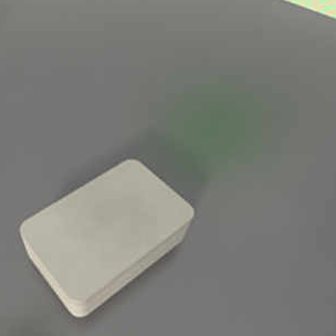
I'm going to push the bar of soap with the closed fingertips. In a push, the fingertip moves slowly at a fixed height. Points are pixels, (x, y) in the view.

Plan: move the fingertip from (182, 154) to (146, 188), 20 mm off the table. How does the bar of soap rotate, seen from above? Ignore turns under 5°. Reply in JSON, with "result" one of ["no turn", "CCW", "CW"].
{"result": "no turn"}
